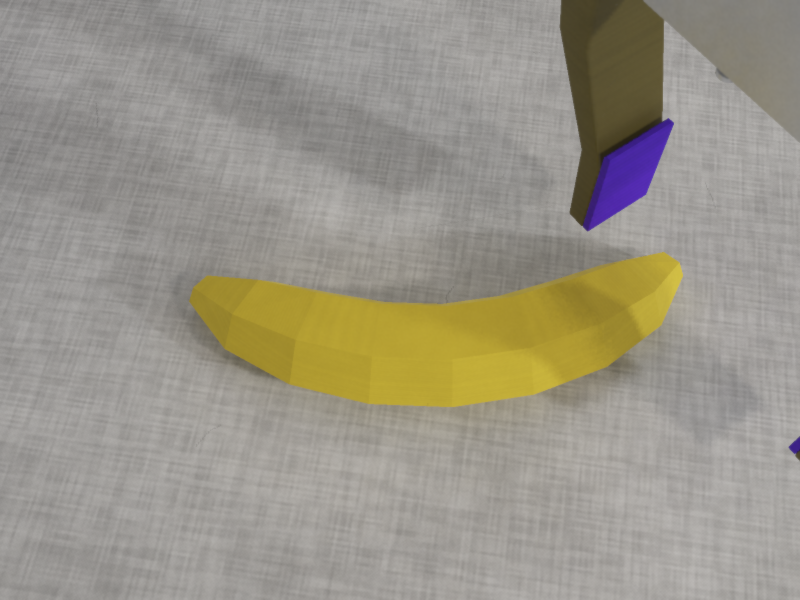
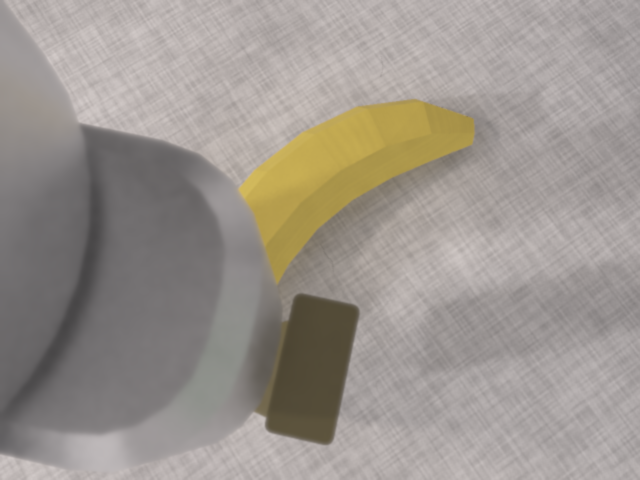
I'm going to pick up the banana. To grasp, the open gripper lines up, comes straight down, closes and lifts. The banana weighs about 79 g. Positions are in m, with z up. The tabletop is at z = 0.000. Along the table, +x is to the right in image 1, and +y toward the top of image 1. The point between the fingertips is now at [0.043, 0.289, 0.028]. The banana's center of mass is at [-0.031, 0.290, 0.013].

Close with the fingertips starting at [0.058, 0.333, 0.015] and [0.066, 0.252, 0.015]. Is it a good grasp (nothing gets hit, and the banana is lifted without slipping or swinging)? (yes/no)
no
